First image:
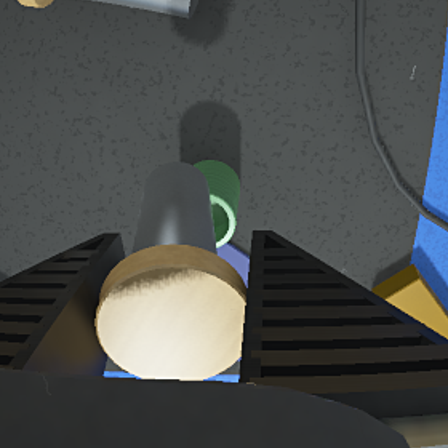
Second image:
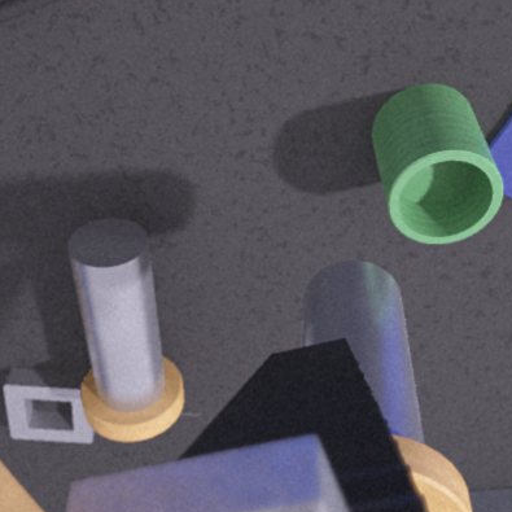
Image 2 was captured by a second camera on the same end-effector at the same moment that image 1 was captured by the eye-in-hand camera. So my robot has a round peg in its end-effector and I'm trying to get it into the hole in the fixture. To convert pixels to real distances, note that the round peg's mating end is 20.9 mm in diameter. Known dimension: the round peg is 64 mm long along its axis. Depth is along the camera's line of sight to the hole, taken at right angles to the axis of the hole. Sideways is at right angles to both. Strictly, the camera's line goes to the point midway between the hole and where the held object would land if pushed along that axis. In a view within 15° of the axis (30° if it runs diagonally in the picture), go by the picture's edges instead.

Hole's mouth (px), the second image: (445, 200)
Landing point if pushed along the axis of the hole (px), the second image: (342, 236)
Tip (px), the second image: (351, 302)
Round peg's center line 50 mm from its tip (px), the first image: (174, 288)
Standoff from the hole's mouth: 23 mm
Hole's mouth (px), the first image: (202, 222)
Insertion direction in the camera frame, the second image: [0.00, -0.66, 0.75]
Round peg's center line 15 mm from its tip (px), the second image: (354, 344)
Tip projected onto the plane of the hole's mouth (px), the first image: (188, 163)
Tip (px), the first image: (176, 192)
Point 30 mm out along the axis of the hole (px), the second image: (473, 287)

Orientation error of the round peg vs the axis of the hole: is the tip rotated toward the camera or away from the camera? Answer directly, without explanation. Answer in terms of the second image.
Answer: Away

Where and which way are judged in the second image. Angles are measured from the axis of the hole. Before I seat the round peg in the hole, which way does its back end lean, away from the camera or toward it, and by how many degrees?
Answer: Toward the camera, by 10 degrees.

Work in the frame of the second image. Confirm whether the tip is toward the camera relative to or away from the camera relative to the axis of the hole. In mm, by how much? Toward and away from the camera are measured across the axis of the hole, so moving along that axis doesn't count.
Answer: Away, 3 mm

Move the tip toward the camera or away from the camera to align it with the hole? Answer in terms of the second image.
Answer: Toward
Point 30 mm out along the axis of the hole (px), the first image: (190, 269)
